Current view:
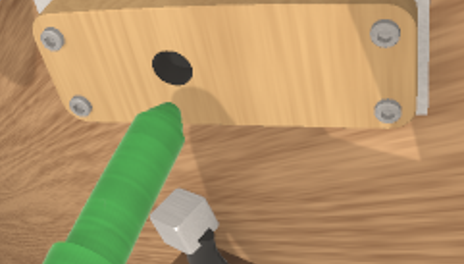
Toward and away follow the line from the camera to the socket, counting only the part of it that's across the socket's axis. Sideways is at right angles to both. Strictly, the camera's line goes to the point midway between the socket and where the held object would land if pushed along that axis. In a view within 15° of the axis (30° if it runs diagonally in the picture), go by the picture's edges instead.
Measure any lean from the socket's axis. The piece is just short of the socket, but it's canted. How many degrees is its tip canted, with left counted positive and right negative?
-3.3°

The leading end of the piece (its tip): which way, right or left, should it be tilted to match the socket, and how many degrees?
Left, 3.3°

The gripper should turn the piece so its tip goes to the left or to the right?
So the tip goes to the left.

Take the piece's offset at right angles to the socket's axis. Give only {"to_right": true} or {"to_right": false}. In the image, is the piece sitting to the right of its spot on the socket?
{"to_right": true}

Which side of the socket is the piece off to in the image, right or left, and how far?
Right, 3.5 mm

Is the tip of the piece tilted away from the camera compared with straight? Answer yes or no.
no

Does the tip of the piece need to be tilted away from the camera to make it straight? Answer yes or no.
yes

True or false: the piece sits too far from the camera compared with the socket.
True
